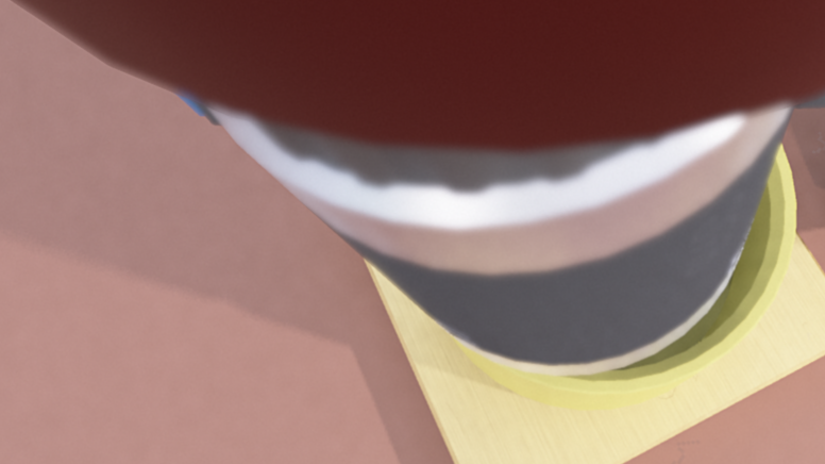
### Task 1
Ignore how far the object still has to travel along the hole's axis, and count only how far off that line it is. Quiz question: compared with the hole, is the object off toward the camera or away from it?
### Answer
Toward it
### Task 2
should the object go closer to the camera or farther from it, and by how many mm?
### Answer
farther from the camera, 4.7 mm
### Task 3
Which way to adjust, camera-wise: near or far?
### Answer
Far.
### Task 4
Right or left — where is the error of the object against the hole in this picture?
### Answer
Left
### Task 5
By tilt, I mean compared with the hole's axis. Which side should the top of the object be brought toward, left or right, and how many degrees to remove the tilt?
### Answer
Right, 8°
